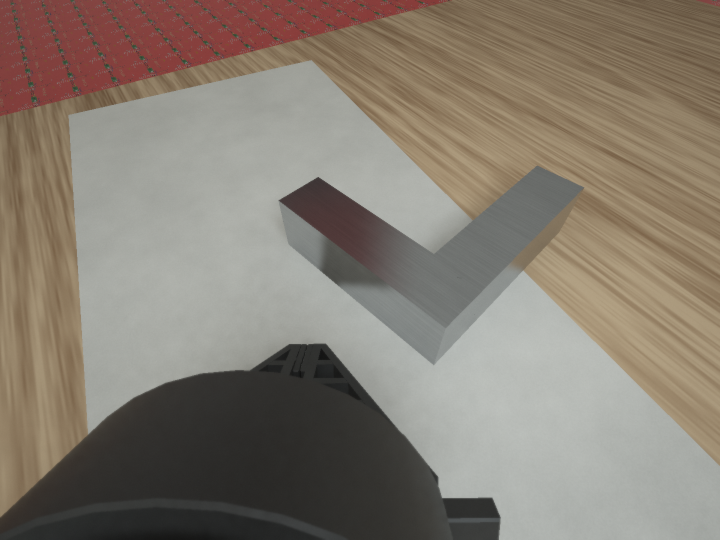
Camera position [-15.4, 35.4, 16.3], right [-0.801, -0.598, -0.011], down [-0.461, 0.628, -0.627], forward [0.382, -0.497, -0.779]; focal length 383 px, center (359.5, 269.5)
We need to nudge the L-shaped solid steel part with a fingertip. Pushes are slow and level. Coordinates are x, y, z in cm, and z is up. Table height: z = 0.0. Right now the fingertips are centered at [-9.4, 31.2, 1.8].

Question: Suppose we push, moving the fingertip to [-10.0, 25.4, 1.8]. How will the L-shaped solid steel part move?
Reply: It slides along with almost no turn.

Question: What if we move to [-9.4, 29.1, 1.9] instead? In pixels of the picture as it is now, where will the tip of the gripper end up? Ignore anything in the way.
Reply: [340, 322]

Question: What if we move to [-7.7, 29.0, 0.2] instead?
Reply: [316, 322]

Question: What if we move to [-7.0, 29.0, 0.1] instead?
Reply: [304, 314]
